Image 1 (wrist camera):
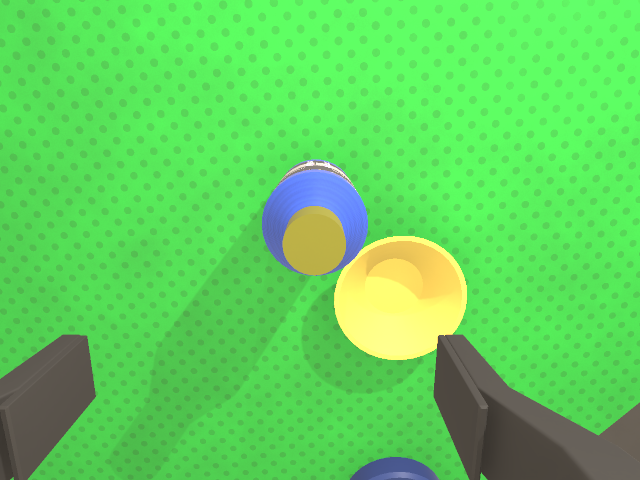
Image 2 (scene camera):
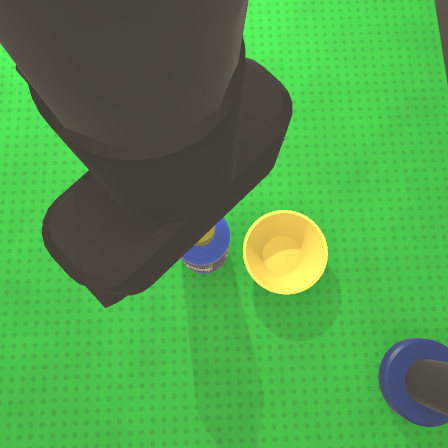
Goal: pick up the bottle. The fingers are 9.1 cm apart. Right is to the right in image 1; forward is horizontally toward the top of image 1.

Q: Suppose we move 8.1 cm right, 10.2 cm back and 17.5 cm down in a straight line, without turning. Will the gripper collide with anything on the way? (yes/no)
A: no
